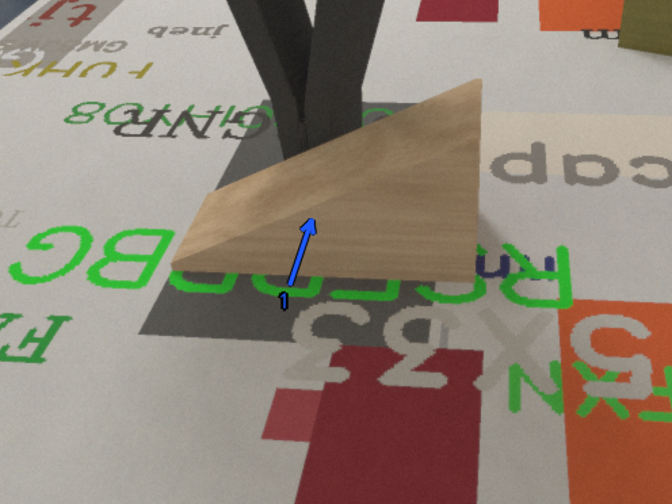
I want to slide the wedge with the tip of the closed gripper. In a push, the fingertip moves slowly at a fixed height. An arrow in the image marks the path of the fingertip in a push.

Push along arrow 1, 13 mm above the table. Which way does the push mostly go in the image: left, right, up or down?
up

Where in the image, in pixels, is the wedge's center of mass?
(371, 198)

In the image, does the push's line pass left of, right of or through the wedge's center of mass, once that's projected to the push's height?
Left of it

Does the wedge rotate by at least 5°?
Yes.
